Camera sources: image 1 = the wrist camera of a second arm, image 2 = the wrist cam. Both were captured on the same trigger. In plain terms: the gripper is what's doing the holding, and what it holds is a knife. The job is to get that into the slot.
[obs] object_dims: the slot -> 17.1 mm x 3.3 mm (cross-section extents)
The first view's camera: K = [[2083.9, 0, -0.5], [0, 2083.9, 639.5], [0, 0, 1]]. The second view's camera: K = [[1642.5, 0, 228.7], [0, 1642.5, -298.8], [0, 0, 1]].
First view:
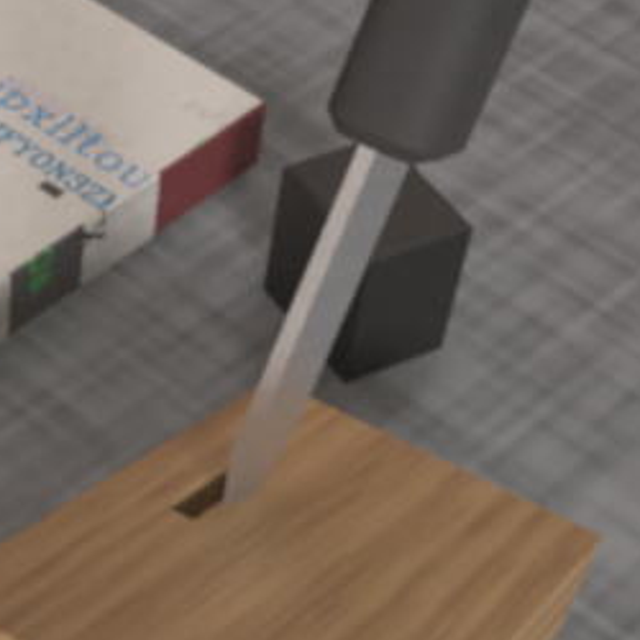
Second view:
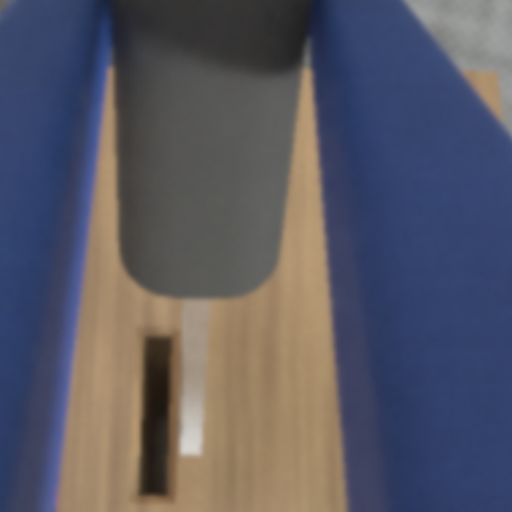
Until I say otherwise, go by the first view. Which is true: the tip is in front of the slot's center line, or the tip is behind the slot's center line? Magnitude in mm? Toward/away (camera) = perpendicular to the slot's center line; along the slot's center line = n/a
In front, 0.8 mm

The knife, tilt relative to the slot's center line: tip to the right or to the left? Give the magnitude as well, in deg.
Left, 3°

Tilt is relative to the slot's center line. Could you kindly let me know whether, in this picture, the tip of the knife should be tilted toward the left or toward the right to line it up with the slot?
The tip should be tilted toward the right.

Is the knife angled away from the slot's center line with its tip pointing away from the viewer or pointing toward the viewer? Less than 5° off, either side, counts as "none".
Toward

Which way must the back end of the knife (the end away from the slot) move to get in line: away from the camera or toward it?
Toward it
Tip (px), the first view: [239, 498]
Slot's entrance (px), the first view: [209, 490]
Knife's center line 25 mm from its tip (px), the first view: [314, 320]
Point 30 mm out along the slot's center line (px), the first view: [283, 278]
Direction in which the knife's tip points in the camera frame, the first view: [-0.32, 0.85, 0.43]
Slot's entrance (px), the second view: [155, 411]
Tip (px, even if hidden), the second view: [190, 407]
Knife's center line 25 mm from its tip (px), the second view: [195, 311]
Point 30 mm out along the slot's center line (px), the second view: [148, 330]
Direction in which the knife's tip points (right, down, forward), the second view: [-0.03, 0.70, 0.72]
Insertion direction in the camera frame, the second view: [-0.01, 0.61, 0.79]
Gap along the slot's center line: 0.7 mm
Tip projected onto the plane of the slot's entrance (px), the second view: [190, 408]
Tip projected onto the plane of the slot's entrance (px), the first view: [237, 503]

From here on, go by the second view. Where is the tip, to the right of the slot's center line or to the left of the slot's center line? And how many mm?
Right, 4.0 mm

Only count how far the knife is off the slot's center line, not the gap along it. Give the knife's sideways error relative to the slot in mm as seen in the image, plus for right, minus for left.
+4.0 mm

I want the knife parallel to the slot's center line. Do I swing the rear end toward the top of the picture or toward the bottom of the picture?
Down

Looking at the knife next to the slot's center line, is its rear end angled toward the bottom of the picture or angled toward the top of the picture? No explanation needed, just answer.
Up
